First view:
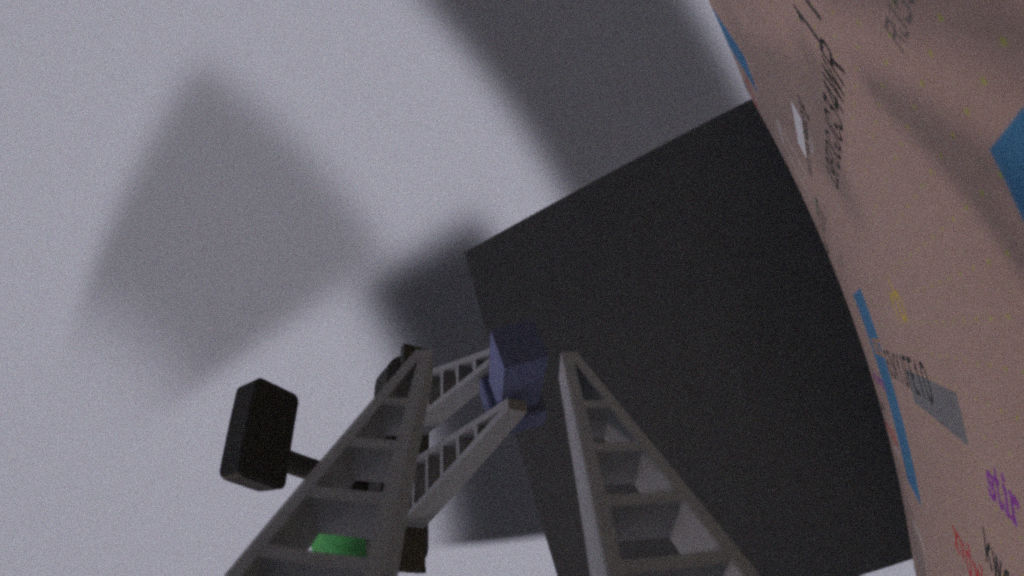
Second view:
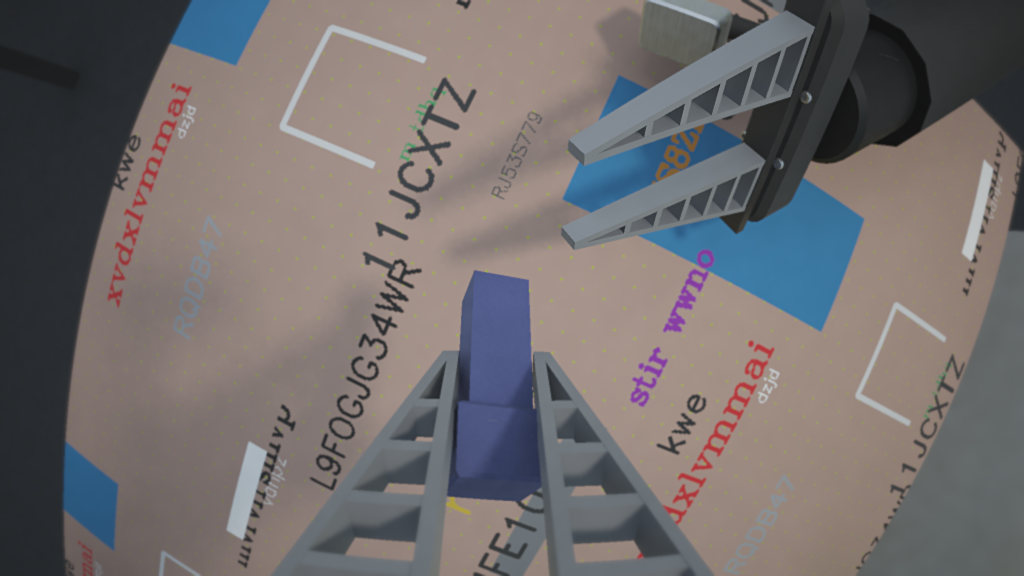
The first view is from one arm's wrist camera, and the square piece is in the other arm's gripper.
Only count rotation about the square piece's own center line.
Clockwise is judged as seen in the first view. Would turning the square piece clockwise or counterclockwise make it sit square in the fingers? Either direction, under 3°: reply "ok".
clockwise
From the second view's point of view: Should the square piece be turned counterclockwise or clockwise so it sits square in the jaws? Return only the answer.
counterclockwise
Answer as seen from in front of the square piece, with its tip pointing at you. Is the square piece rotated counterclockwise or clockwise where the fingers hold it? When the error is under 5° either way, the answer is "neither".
counterclockwise
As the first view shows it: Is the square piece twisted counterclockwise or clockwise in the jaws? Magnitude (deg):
counterclockwise, 15°
